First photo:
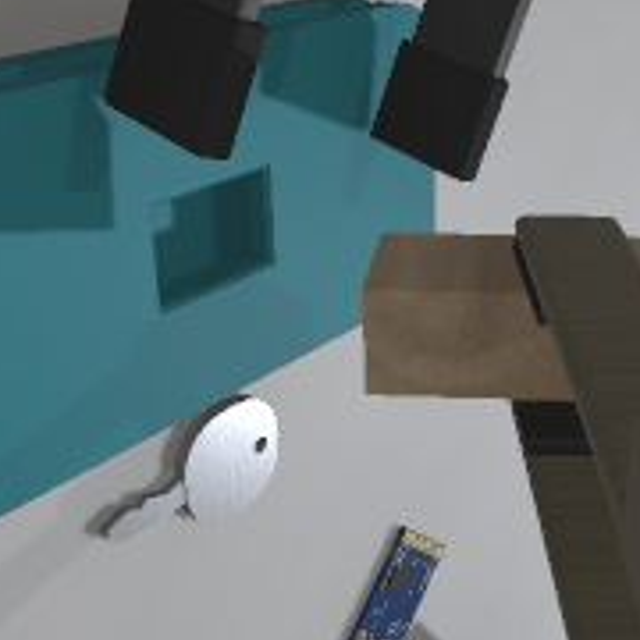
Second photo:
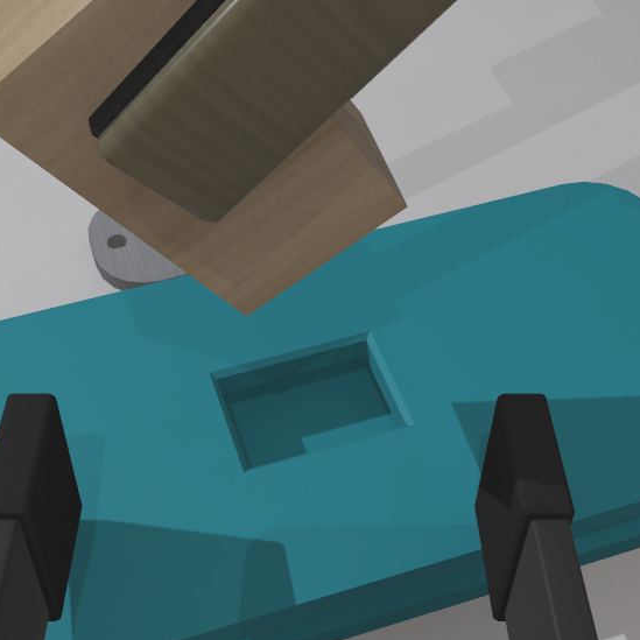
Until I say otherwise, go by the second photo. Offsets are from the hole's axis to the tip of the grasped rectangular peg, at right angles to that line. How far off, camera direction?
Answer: 2.9 mm too far from the camera.

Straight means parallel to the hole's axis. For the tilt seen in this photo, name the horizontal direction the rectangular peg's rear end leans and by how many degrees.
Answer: Left, 31°

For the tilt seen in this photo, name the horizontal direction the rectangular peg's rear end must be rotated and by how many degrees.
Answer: Right, 31°

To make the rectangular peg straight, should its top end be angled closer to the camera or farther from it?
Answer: It should be angled farther from the camera.

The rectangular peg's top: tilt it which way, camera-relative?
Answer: Away from the camera.

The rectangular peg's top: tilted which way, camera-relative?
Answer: Toward the camera.

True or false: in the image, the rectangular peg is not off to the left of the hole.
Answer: False

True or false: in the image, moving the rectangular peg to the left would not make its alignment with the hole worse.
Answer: False

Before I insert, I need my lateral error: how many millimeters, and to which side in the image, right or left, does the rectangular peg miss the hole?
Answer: 0.7 mm, left

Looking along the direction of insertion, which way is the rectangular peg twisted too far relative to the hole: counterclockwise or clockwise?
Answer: clockwise

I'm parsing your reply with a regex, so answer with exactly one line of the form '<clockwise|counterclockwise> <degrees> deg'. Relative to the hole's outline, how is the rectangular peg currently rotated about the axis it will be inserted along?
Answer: clockwise 2 deg

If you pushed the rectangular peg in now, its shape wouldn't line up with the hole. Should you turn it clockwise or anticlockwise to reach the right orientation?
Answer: Turn it anticlockwise.
